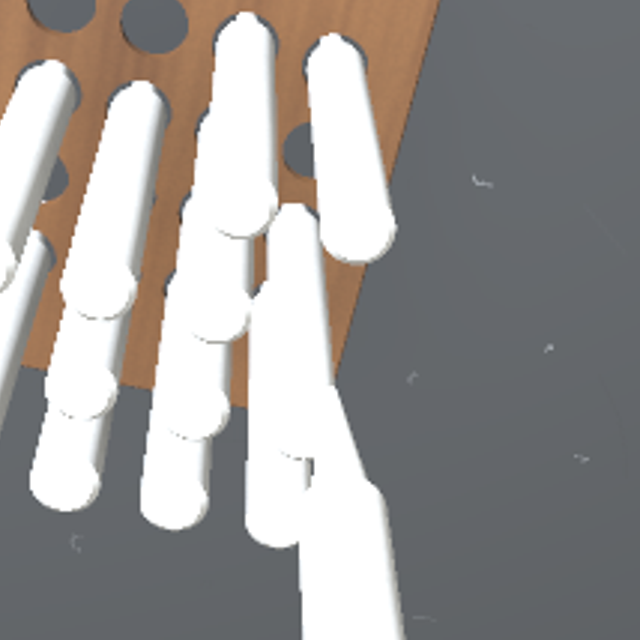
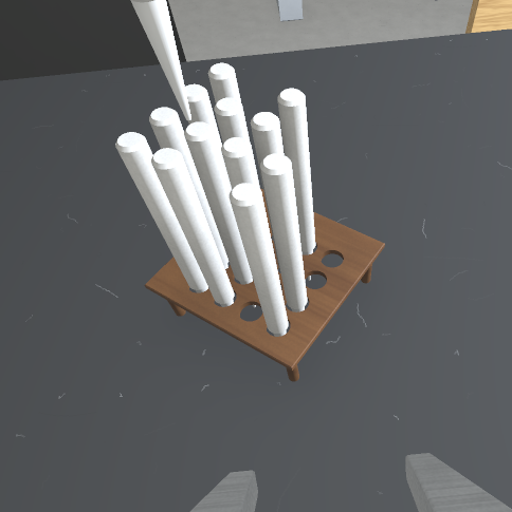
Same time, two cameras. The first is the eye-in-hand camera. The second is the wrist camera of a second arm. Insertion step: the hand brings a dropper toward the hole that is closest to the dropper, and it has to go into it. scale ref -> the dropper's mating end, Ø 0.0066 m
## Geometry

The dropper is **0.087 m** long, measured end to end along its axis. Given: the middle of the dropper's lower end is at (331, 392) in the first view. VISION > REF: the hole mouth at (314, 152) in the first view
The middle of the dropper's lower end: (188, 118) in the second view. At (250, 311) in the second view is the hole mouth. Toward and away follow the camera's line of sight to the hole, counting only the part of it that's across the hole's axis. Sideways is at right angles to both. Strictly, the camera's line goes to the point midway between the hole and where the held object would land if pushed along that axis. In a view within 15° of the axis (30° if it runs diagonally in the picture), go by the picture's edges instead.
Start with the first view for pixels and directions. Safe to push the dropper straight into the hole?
Yes. It's lined up and straight, so slide it straight in.
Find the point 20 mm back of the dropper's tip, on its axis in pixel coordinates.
(340, 490)
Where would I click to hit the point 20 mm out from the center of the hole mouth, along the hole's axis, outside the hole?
(318, 200)
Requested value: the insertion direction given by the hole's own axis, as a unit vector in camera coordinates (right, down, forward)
[-0.07, -0.53, 0.85]
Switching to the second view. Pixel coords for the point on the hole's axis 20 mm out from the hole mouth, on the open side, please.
(240, 279)
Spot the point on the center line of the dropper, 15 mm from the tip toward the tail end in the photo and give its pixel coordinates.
(163, 44)
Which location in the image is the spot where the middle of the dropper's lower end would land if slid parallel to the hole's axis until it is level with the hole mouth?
(252, 310)
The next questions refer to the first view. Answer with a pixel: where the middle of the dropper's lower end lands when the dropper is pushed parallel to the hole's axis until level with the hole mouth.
(311, 148)
